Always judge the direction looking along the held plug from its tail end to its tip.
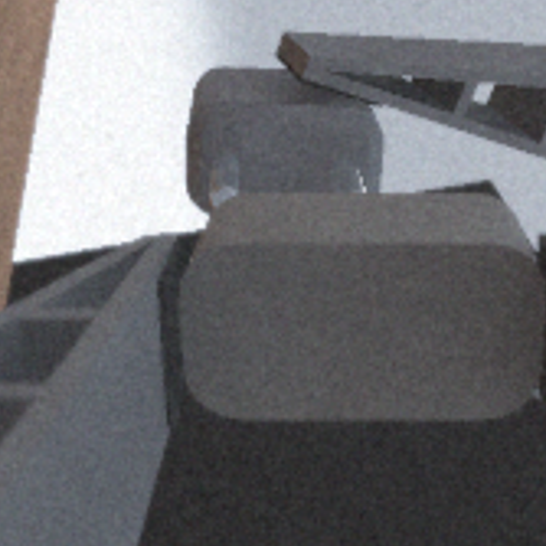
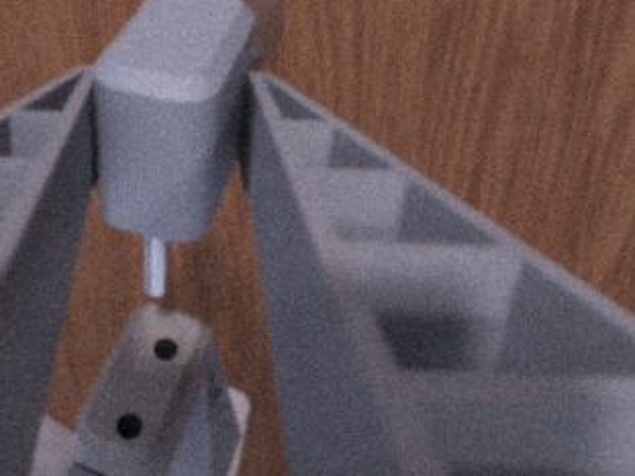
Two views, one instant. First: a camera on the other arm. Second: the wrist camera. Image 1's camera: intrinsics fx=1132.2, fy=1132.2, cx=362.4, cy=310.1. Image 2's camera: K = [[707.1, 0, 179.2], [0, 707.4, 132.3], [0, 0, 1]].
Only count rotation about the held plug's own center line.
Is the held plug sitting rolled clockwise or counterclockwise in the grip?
clockwise

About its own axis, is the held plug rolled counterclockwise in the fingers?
no

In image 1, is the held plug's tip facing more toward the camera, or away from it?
toward
